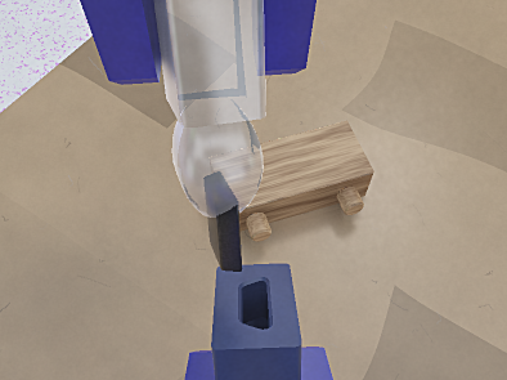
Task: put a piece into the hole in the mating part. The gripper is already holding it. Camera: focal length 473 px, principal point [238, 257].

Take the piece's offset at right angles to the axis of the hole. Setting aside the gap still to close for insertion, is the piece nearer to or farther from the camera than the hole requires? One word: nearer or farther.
farther
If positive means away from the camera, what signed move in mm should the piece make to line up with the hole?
-2 mm
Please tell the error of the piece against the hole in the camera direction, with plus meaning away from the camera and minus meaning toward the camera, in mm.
+2 mm
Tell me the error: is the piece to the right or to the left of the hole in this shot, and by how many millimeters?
To the left, 5 millimeters
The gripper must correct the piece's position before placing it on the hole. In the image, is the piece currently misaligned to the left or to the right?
To the left
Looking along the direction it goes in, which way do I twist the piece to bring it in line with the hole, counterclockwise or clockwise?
Twist it 15° clockwise.
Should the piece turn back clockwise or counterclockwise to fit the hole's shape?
clockwise
